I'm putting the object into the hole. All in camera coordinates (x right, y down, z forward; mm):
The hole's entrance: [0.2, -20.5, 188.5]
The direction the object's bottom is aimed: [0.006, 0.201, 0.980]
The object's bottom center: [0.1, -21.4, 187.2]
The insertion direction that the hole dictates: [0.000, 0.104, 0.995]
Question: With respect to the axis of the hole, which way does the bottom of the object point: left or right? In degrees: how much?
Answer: 0°
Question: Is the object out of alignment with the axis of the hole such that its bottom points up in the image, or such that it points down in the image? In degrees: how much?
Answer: Down, 6°
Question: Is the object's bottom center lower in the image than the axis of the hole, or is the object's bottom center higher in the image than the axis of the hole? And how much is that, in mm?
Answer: Higher, 0.8 mm
